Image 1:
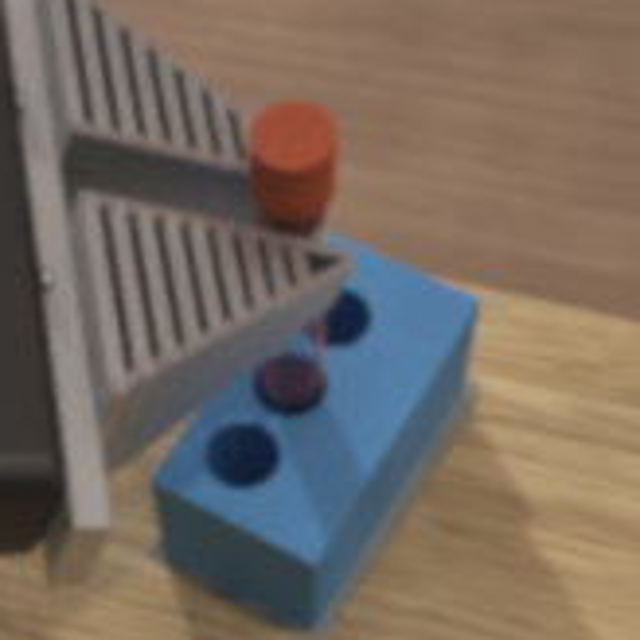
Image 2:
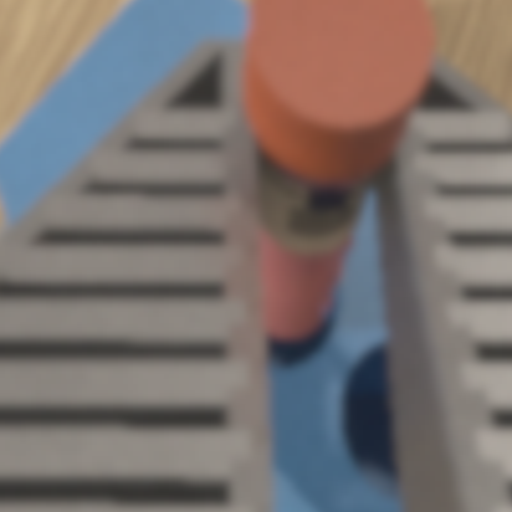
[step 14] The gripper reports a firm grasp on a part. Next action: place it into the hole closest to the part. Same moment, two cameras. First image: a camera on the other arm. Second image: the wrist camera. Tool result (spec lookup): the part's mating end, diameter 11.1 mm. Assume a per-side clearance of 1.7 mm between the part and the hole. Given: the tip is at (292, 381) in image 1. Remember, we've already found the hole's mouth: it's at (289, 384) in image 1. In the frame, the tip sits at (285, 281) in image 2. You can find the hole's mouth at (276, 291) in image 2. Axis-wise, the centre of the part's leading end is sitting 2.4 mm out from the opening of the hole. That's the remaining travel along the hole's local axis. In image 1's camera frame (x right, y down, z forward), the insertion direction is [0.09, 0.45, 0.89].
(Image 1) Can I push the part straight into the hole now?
Yes. It's lined up and straight, so slide it straight in.
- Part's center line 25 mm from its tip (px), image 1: (292, 310)
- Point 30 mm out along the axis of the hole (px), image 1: (289, 298)
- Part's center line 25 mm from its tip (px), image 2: (299, 218)
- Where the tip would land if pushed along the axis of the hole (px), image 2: (284, 287)
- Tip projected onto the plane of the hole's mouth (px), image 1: (292, 387)
